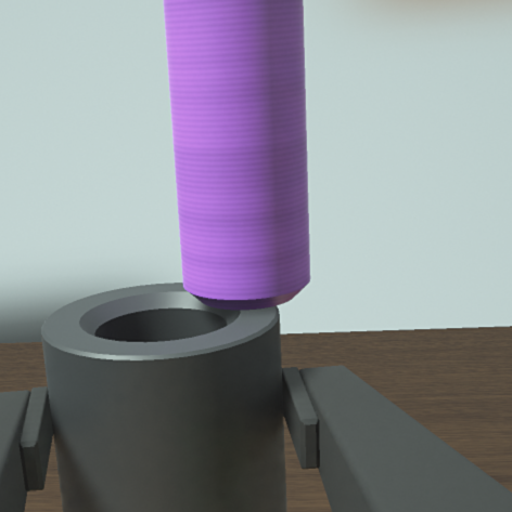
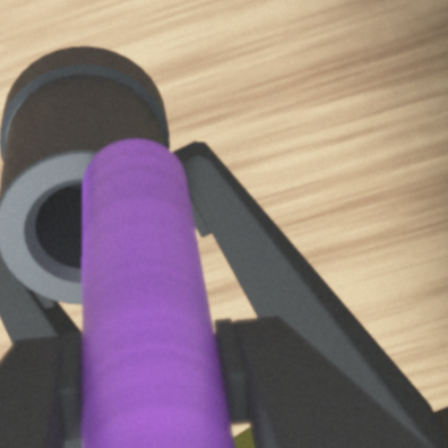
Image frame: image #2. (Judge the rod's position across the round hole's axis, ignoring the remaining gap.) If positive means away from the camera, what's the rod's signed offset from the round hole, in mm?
-10 mm

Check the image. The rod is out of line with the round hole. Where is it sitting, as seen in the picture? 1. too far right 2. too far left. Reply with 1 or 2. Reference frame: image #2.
1

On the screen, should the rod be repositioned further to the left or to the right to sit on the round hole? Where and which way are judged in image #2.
It should be repositioned further to the left.

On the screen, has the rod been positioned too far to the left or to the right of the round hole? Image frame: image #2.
It has been positioned too far to the right.
